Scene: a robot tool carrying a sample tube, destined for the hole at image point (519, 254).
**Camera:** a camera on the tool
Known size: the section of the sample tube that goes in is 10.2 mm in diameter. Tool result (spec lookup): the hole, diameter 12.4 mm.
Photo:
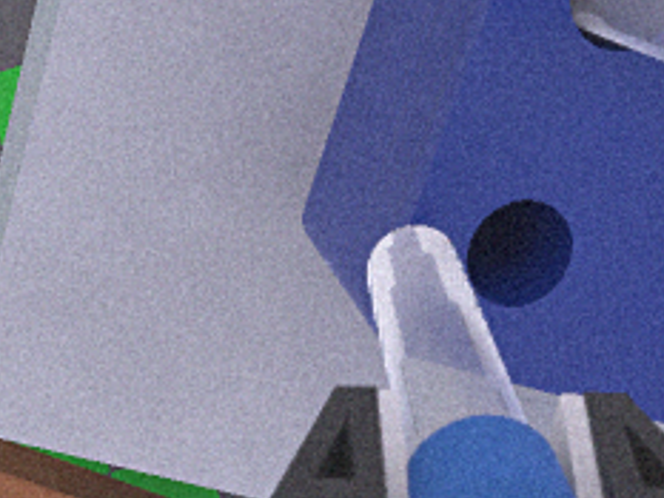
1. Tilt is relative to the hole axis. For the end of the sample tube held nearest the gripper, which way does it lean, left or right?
left
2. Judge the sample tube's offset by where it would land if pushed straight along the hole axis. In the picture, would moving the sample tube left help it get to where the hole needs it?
No
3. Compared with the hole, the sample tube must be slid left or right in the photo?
Right
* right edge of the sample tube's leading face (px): (453, 270)
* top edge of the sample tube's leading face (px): (416, 228)
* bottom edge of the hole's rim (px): (512, 307)
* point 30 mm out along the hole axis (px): (610, 334)
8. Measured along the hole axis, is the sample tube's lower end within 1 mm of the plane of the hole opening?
no
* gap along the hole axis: 4.9 mm
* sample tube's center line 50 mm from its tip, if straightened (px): (553, 431)
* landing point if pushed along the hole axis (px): (402, 257)
